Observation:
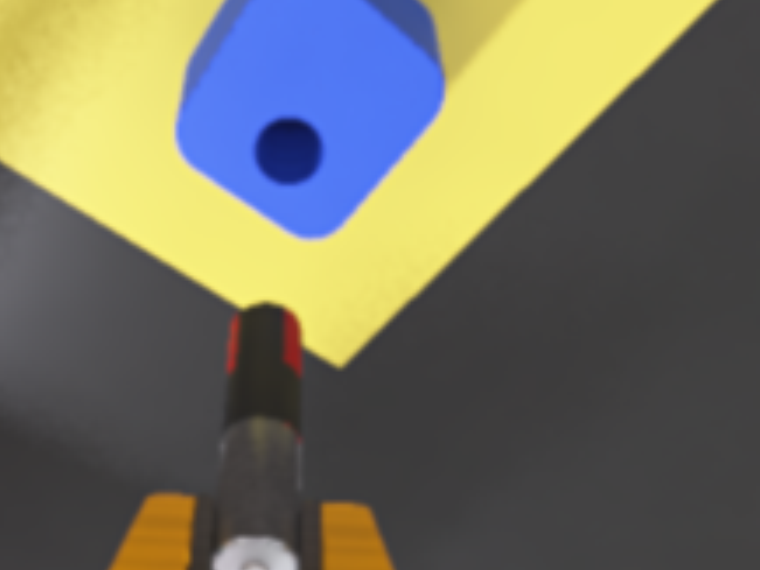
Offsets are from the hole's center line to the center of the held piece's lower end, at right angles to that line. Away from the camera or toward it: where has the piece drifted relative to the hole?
Away from it
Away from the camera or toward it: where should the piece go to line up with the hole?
Toward it
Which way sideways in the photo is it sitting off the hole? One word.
left
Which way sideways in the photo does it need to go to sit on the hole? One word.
right
